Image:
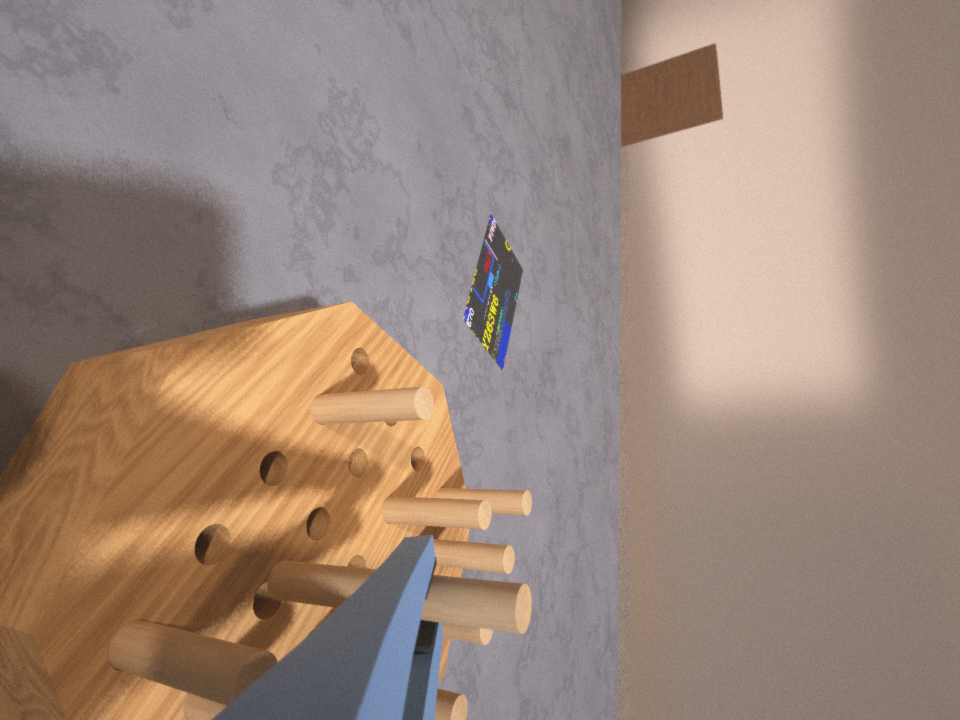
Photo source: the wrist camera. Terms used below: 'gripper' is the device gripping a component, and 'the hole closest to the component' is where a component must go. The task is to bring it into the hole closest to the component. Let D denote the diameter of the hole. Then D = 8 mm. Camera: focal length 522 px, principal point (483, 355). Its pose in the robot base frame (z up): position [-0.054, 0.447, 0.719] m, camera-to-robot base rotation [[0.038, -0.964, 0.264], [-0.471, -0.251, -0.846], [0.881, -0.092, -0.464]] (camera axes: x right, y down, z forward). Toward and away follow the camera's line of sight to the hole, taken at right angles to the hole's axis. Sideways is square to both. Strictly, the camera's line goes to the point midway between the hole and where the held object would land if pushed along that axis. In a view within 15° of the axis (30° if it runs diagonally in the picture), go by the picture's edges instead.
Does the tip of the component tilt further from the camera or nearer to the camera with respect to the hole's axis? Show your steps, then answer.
If it were straight, the component would be seen about 43° from end-on
It's seen about 46° from end-on
Its rear end leans 46 - 43 = 3° further from the camera, so its tip points nearer to the camera
Answer: Nearer
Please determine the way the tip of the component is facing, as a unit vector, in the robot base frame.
[-0.01, 0.05, -1.00]
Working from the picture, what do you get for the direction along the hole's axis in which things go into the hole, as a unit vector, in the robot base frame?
[0.00, 0.00, -1.00]
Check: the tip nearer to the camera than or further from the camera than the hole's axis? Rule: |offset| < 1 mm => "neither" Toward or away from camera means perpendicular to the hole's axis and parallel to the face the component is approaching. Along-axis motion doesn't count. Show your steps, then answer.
Tip at (281, 579), hole at (268, 599)
Gap along the axis ≈ 7.1 mm
Pushed straight in, it lands at (258, 576)
Its miss has a component of 16.1 px nearer to the camera
Scale that way ≈ 3.52 px/mm
Offset = 16.1 / 3.52 = 4.6 mm
Answer: Nearer
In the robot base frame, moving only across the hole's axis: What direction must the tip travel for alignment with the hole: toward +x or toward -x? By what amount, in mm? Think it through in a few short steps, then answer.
Move toward the bottom of the picture ≈ 4.2 mm, along [-0.97, 0.23, 0.00]
Move further from the camera ≈ 4.6 mm, along [-0.23, -0.97, 0.00]
x: 4.2 × -0.97 + 4.6 × -0.23 = -5.1 mm
Answer: 5.1 mm -x
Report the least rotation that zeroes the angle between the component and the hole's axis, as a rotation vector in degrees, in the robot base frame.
[-3, -1, 0]
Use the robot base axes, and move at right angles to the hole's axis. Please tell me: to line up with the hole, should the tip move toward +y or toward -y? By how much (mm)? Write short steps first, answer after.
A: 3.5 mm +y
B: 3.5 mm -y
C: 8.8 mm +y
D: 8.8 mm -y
Move toward the bottom of the picture ≈ 4.2 mm, along [-0.97, 0.23, 0.00]
Move further from the camera ≈ 4.6 mm, along [-0.23, -0.97, 0.00]
y: 4.2 × 0.23 + 4.6 × -0.97 = -3.5 mm
Answer: B
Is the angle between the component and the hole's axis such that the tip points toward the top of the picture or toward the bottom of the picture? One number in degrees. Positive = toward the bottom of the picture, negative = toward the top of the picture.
+1
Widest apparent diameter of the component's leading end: 40 px
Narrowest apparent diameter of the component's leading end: 26 px
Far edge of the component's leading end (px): (294, 582)
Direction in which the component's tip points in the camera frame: [-0.91, 0.09, 0.41]
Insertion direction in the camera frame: [-0.88, 0.09, 0.46]
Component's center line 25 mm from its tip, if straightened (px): (373, 593)
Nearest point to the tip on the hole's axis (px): (291, 603)
